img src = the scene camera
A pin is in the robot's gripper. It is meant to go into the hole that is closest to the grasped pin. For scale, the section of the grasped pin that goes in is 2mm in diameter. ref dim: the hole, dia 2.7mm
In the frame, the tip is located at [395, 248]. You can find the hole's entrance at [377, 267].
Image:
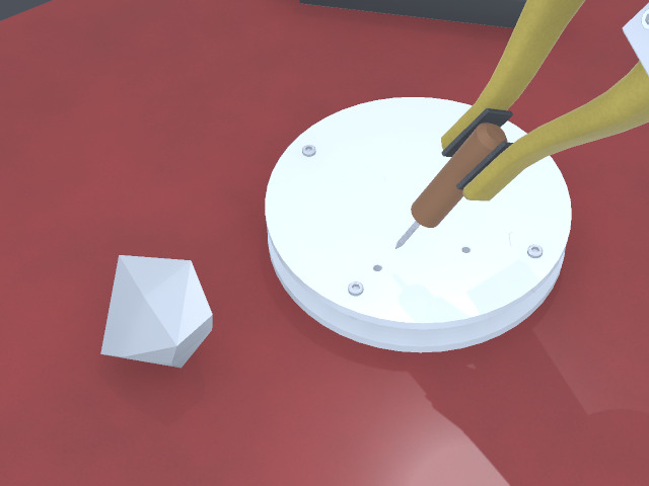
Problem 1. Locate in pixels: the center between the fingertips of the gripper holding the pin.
[461, 172]
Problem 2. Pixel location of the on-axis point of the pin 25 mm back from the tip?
[433, 204]
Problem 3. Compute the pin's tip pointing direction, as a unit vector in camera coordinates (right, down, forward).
[-0.41, 0.53, 0.74]
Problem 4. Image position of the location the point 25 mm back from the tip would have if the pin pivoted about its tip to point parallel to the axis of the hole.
[397, 195]
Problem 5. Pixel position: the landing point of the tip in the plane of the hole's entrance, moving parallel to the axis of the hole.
[394, 264]
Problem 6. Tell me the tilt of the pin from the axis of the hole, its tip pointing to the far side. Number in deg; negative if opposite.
3
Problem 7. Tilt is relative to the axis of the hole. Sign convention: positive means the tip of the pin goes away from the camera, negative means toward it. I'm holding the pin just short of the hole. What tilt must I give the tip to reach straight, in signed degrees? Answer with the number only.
-3
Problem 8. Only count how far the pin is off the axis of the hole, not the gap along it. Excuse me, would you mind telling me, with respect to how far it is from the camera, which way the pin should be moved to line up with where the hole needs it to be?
Nearer the camera
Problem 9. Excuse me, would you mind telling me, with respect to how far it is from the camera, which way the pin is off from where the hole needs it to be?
Too far from the camera
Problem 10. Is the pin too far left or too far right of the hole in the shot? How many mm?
Right, 6 mm
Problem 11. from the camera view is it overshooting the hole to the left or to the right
to the right
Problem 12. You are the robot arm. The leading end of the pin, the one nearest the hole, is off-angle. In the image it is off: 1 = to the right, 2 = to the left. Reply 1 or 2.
2
